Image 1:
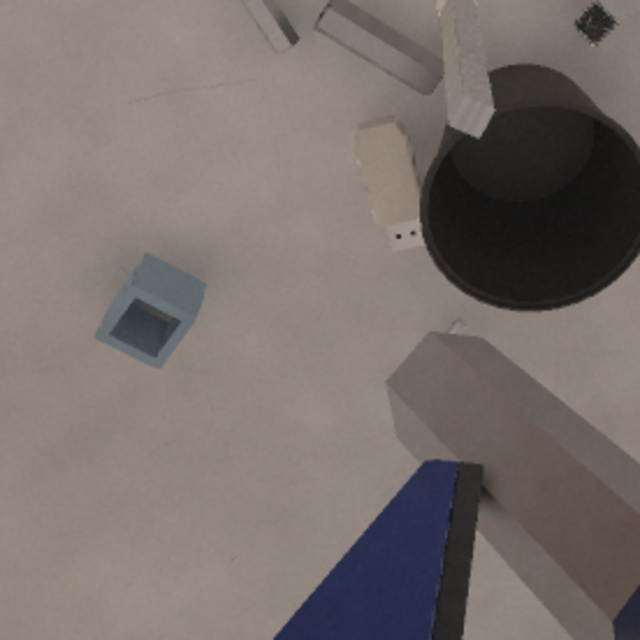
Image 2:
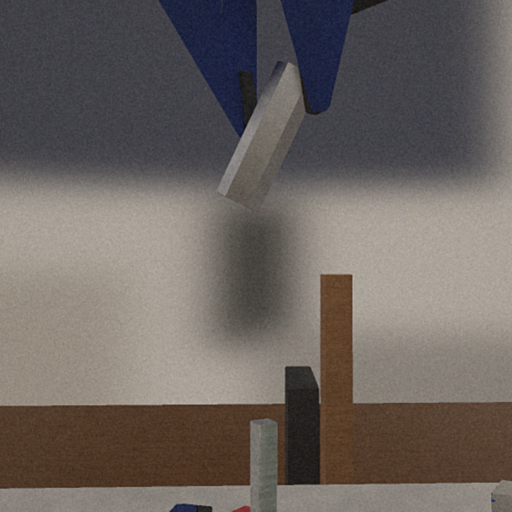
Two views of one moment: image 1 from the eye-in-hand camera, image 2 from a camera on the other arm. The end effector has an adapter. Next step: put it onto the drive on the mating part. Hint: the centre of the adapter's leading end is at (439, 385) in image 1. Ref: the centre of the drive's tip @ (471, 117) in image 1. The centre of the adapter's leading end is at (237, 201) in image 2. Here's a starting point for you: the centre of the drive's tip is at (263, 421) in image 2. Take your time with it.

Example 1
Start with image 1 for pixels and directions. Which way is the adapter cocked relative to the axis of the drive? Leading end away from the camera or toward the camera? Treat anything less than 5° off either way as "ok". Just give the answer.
Away
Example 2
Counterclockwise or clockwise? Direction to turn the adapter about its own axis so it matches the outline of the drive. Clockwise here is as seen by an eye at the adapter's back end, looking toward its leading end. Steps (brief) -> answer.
Across its leading end, its midline runs from (390, 408) to (486, 363)
Matched to the drive, that would run from (393, 377) to (483, 393)
So it's rolled about 34° counterclockwise
So: Clockwise
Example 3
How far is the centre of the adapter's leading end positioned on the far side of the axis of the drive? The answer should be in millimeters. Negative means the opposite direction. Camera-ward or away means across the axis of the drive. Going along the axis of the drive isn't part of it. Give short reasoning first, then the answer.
Image 1: leading end at (439, 385), drive at (471, 117)
Image 2: leading end at (237, 201), drive at (263, 421)
Let g be the gap along the axis, d the offset away from image 1's camera, and s the offset to the right in image 1
s ≈ -7.4 mm
In image 1 it looks 30.3 mm out along the axis: 0.4 g + 0.91 d + 0.05 s = 30.3
In image 2 it looks 65.8 mm out along the axis: 0.97 g - 0.19 d - 0.13 s = 65.8
Solving: g = 67.6 mm, d = 4.0 mm
So: +4.0
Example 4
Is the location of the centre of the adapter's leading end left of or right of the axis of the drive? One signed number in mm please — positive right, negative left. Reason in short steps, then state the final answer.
Leading end at (439, 385), drive at (471, 117)
Gap along the axis ≈ 67.5 mm
Pushed straight on, it lands at (431, 139)
Its miss has a component of 41.8 px left
Scale that way ≈ 5.67 px/mm
Offset = 41.8 / 5.67 = 7.4 mm
So: -7.4
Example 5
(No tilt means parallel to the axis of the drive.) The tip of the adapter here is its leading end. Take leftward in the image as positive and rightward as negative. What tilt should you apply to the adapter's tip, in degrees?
-26°
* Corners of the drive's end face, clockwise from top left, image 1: (463, 95), (495, 108), (479, 138), (447, 125)
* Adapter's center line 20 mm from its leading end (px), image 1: (528, 470)
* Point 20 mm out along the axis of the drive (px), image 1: (477, 167)
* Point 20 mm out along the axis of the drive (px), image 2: (263, 356)
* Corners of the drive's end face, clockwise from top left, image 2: (249, 420), (268, 418), (277, 422), (258, 425)
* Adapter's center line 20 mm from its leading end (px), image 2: (265, 143)
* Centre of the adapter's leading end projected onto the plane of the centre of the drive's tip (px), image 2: (236, 421)
